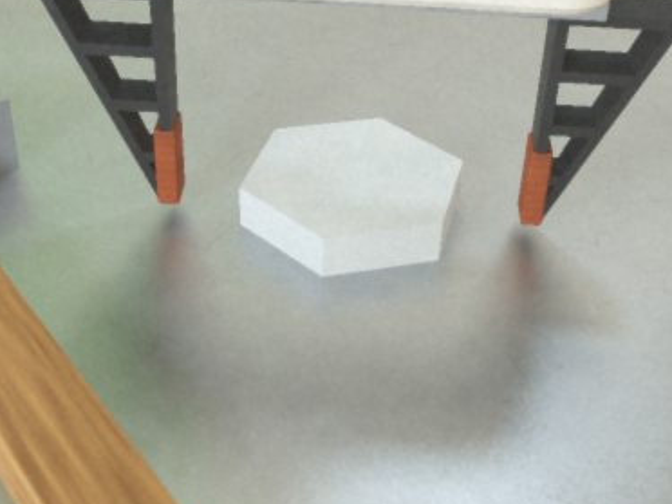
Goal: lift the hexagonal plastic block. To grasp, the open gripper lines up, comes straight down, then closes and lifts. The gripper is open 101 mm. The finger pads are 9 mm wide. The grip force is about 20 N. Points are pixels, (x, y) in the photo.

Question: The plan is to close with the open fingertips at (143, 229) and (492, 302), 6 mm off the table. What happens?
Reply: A finger catches its edge, and pushes it aside.
